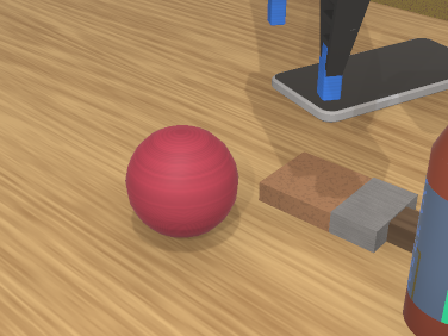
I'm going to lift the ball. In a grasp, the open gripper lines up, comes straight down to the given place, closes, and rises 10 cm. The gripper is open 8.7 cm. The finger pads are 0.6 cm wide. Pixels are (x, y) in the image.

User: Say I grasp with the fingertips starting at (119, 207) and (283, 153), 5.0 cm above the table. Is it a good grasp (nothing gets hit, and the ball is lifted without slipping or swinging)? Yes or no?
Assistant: No
